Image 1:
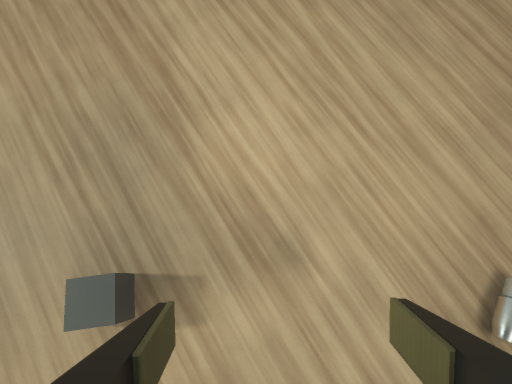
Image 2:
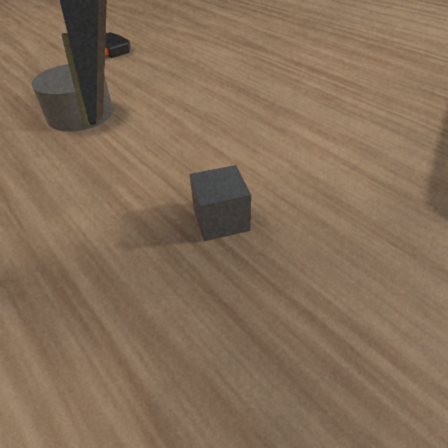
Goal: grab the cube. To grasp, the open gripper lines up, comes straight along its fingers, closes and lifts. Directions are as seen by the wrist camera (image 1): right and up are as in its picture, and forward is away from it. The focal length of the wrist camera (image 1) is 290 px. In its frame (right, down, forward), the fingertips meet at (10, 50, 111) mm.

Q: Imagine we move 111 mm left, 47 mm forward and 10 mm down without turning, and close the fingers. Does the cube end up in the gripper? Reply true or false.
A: true
